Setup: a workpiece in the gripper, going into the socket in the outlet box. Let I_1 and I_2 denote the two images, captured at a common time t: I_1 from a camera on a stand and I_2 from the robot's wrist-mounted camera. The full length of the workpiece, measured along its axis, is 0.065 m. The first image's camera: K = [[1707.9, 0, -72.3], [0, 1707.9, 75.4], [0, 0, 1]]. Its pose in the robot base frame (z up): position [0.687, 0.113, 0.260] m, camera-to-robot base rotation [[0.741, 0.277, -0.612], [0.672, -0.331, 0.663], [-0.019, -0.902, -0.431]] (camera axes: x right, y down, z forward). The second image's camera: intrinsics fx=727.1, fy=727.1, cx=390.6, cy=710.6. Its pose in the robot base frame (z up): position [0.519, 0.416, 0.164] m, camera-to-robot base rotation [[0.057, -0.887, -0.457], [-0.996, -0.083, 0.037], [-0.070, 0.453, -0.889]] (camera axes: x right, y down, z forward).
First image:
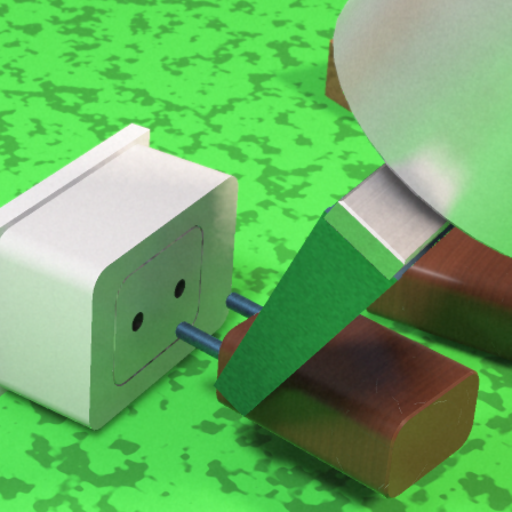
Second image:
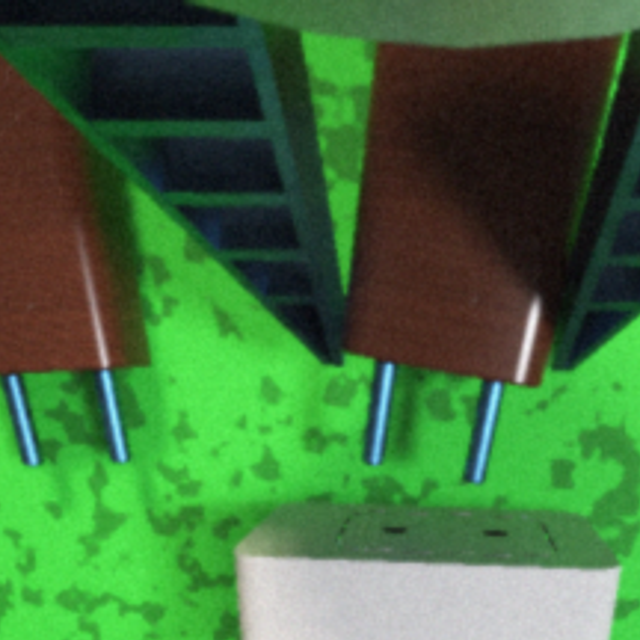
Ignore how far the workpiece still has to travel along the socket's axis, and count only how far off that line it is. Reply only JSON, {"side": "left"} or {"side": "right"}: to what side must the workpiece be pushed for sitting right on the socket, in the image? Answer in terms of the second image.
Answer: {"side": "right"}

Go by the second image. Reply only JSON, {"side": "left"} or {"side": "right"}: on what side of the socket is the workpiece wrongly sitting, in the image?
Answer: {"side": "left"}

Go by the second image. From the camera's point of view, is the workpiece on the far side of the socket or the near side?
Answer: The far side

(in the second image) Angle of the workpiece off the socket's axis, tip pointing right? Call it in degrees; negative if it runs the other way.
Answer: -8

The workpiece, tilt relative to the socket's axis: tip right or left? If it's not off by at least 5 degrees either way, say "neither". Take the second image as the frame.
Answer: Left

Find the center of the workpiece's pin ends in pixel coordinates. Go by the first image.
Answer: (205, 313)

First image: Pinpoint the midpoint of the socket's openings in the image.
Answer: (159, 304)

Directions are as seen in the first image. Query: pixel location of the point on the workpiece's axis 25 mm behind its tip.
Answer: (287, 357)

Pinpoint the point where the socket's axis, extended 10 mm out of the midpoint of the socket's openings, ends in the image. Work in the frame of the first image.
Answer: (193, 318)

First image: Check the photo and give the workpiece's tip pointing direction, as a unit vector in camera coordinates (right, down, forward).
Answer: [-0.67, -0.32, 0.67]

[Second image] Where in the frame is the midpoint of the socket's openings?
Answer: (445, 531)

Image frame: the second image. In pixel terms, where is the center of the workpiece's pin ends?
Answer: (422, 472)

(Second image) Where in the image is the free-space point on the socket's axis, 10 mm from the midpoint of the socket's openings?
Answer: (447, 477)

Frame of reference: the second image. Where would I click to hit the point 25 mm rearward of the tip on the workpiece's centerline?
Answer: (449, 321)

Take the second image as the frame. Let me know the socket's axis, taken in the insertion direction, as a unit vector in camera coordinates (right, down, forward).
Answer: [-0.02, 0.89, 0.46]

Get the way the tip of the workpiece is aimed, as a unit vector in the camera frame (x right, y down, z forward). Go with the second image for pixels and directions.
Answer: [-0.16, 0.88, 0.45]

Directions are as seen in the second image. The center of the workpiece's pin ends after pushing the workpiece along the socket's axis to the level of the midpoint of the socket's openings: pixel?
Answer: (420, 529)

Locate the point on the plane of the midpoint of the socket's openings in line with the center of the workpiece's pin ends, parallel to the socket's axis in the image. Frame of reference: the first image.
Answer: (169, 299)
